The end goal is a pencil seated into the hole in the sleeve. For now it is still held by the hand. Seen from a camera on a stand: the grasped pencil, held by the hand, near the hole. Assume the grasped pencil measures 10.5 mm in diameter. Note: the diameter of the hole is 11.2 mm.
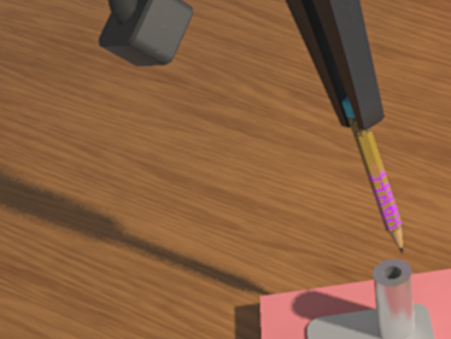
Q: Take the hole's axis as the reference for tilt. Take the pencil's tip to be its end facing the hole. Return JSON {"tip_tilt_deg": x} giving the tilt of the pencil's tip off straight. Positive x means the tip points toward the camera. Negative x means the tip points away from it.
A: {"tip_tilt_deg": 14}

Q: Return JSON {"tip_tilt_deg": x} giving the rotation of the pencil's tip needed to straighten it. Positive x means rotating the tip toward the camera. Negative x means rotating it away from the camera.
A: {"tip_tilt_deg": -14}

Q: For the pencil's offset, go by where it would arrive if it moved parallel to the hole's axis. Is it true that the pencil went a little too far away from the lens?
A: Yes

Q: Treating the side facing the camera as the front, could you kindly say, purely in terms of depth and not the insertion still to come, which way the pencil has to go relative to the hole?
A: Toward the front

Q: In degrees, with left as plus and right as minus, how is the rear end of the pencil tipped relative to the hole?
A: +13°

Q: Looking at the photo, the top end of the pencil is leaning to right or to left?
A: left
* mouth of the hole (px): (392, 272)
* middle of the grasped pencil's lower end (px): (402, 252)
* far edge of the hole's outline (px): (392, 266)
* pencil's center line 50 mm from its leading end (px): (378, 181)
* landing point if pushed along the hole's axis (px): (403, 261)
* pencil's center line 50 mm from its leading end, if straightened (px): (398, 189)
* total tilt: 19°
